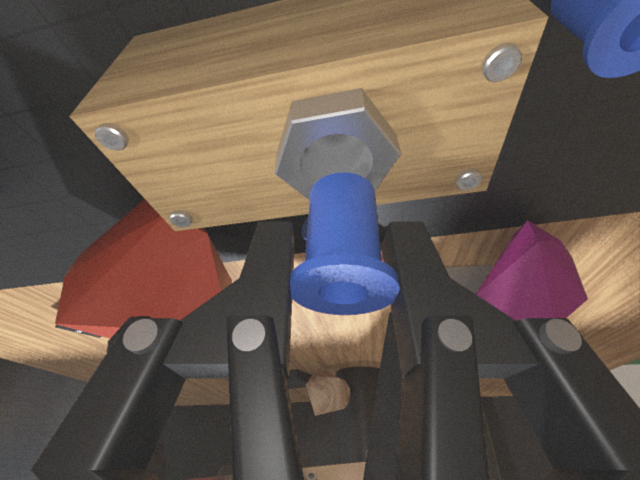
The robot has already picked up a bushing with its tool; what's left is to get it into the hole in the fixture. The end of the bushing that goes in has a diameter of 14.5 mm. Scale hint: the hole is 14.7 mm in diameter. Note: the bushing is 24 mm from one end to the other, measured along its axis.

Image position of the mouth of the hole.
(335, 165)

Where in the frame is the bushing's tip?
(342, 197)

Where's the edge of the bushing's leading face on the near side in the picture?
(340, 172)

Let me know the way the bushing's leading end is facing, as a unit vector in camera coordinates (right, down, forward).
[0.05, -0.80, 0.59]

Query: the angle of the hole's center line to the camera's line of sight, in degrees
41

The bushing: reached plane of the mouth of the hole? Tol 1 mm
yes

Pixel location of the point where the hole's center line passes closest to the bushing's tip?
(336, 168)

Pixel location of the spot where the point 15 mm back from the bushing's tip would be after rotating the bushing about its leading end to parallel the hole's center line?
(346, 253)

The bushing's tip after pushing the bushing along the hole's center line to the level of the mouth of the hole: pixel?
(342, 194)

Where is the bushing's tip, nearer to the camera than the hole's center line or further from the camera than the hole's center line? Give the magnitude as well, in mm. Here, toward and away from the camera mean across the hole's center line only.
8.4 mm further

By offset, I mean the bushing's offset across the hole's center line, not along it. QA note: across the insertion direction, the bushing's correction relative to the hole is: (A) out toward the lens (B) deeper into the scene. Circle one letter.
A

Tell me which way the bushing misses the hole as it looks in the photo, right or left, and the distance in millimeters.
Right, 0.9 millimeters

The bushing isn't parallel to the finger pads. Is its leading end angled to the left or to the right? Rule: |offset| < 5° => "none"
none

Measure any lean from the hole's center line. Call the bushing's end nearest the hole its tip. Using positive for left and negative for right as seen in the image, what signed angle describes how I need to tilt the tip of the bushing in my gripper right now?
3°

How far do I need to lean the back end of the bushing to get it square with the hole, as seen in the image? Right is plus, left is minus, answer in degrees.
3°
